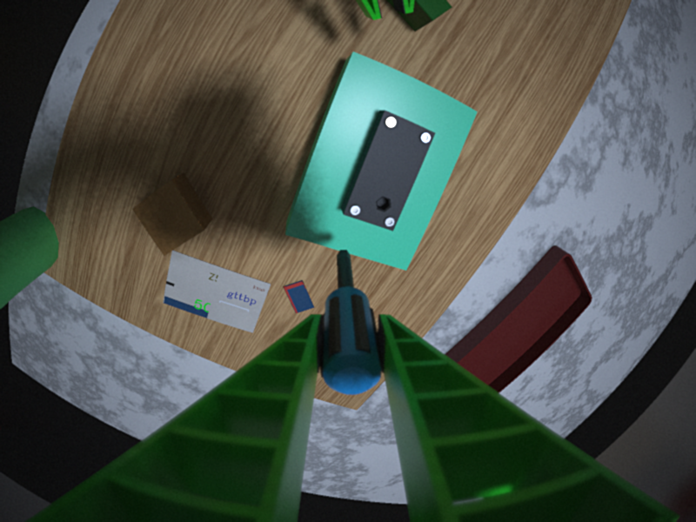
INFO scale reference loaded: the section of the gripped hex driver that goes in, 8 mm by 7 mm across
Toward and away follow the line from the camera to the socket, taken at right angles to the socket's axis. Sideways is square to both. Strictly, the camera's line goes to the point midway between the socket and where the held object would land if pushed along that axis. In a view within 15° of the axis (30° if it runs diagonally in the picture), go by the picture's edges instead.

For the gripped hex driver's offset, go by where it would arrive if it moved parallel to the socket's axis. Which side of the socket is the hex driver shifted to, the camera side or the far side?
The far side, 8.8 mm.
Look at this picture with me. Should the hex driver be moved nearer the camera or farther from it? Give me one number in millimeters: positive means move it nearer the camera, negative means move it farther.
+8.8 mm
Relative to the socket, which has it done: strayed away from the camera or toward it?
away
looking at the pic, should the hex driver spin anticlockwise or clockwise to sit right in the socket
clockwise
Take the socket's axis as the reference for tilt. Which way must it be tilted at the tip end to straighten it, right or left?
left
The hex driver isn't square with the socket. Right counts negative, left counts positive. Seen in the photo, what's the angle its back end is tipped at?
5°
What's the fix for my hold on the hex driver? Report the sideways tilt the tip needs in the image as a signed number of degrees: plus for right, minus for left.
-5°
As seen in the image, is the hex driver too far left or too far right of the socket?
Too far left
